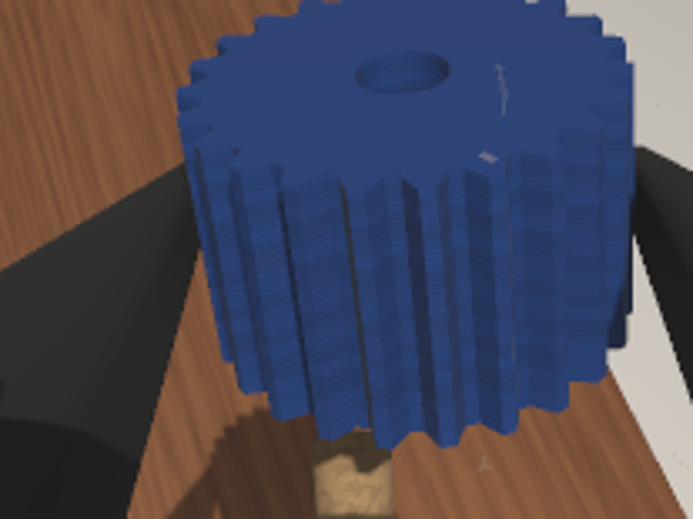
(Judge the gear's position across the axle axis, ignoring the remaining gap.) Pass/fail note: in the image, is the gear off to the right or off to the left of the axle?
Off to the right

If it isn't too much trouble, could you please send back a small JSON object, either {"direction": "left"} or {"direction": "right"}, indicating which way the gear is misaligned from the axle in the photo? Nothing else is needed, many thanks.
{"direction": "right"}

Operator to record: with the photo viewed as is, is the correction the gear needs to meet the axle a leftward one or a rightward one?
Leftward

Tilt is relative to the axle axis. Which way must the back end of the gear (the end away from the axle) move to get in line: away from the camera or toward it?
Away from the camera

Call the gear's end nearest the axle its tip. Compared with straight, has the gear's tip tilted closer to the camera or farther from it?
Farther from the camera.

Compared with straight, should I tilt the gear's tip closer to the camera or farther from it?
Closer to the camera.

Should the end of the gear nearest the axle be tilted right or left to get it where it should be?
left
